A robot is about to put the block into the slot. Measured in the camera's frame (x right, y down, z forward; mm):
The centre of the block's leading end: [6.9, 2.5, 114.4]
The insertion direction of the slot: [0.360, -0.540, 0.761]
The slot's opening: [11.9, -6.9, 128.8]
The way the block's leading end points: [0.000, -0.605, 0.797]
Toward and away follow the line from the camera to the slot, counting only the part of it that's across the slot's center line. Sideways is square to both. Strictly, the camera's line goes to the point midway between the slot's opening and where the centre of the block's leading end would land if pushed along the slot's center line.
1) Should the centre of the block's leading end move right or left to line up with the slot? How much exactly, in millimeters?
1 mm left
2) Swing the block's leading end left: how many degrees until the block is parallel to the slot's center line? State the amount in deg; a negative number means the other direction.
-20
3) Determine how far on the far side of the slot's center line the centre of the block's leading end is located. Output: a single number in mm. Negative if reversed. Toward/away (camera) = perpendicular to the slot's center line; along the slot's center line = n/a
-1
